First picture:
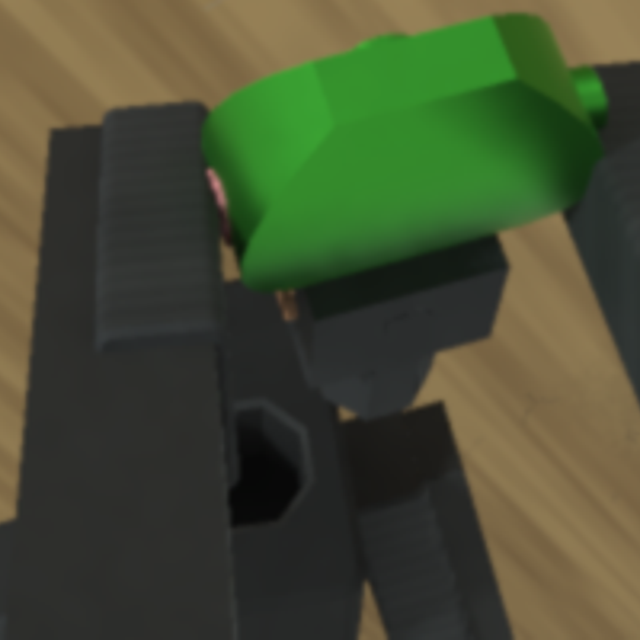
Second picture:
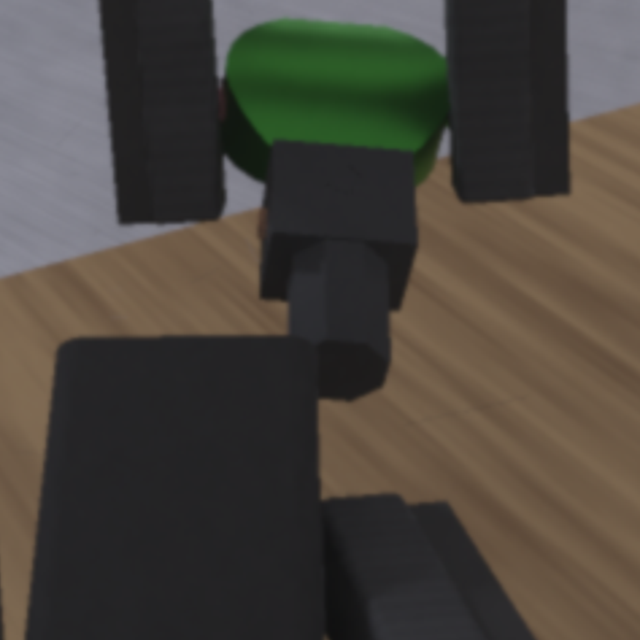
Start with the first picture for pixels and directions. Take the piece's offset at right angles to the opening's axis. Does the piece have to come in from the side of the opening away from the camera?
Yes
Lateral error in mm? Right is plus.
11.7 mm
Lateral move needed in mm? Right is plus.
-11.7 mm
